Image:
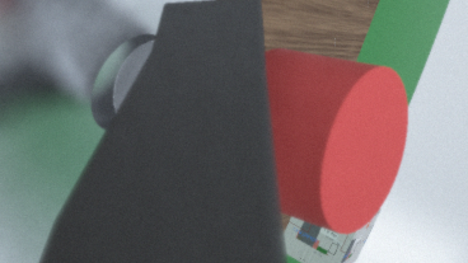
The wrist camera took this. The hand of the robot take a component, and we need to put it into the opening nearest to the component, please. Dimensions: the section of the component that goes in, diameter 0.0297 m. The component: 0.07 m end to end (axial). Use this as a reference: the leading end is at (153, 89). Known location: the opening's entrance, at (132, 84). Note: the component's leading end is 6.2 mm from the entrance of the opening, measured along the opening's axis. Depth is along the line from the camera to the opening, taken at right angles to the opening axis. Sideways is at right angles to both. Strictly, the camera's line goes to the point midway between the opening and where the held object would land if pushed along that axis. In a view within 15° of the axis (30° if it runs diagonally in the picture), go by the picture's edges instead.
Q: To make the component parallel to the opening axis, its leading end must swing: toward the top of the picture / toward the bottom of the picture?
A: up
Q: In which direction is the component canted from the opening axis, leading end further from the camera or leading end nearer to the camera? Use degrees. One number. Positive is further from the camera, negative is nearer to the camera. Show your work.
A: If it were straight, the component would be seen about 55° from end-on
It's seen about 42° from end-on
Its tail end leans 55 - 42 = 13° nearer to the camera, so its leading end points further from the camera
Answer: 13
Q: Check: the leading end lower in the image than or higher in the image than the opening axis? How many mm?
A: higher, 1.8 mm
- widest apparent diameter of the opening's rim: 108 px
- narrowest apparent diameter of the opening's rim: 65 px
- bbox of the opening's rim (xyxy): [91, 34, 170, 131]
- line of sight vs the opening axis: 53°
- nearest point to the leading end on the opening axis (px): (147, 93)
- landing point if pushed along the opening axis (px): (138, 80)
